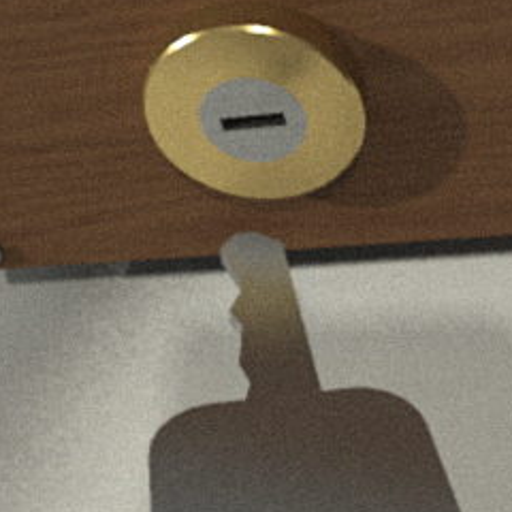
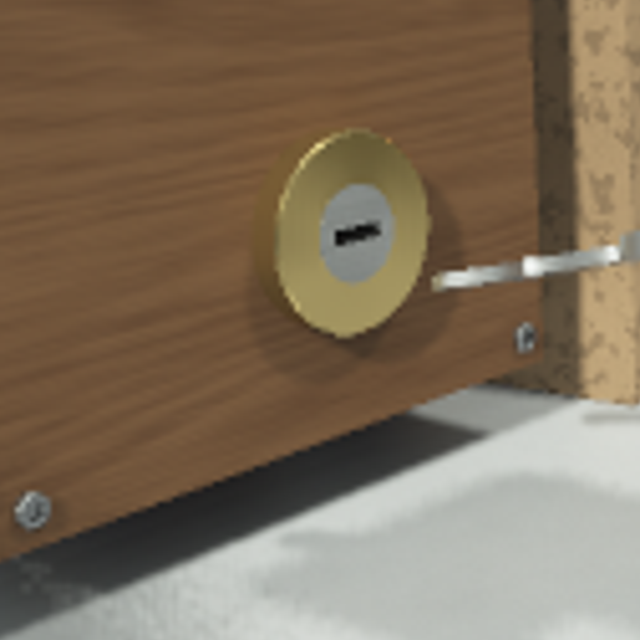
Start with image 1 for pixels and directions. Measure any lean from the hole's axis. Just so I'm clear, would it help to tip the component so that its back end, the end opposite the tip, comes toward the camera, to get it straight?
No

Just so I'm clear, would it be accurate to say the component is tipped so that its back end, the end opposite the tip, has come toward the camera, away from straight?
Yes

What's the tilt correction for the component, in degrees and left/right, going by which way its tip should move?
11.7° right

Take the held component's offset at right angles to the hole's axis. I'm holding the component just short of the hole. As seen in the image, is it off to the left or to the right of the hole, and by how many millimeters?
To the right, 2 mm

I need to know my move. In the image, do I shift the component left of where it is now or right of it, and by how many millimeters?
Left of it, 2 mm

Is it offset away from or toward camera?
Away

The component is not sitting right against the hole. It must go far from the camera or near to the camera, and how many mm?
Near to the camera, by 5 mm.

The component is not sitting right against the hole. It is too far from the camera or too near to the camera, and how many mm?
Too far from the camera, by 5 mm.

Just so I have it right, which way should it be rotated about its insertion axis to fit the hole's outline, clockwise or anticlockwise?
Anticlockwise

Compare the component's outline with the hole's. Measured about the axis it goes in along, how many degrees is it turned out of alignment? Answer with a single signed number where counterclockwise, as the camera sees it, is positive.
-12.3 degrees
